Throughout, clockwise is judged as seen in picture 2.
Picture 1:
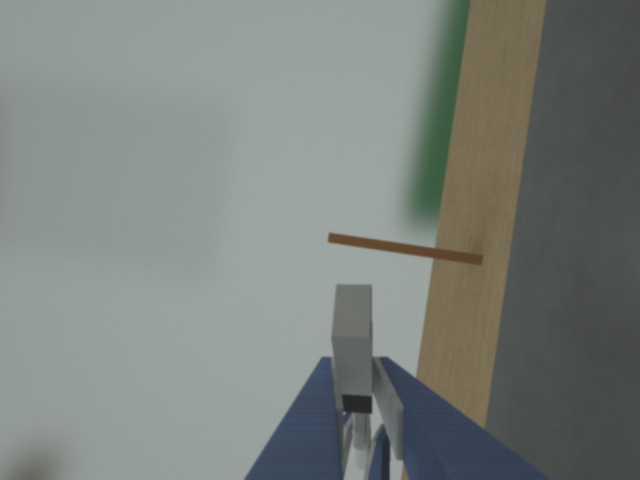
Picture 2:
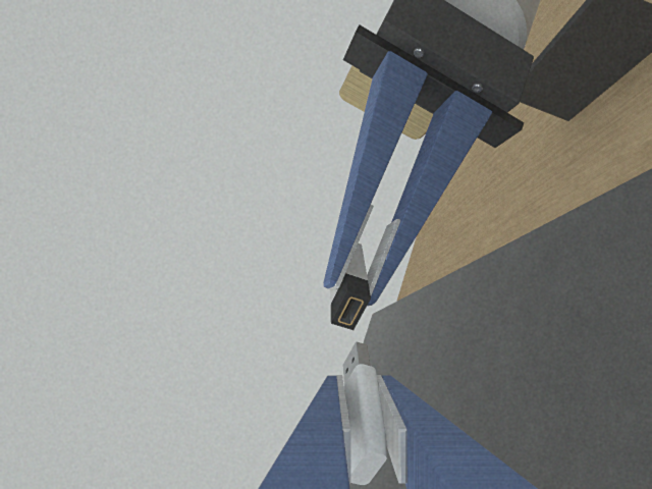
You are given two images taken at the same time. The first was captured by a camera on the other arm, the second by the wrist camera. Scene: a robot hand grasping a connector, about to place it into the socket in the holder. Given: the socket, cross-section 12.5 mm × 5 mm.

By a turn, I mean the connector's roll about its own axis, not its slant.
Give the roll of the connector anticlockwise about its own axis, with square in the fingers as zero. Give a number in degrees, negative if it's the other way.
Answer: -21
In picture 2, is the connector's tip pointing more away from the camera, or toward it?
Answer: Away
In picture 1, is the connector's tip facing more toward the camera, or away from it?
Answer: Toward
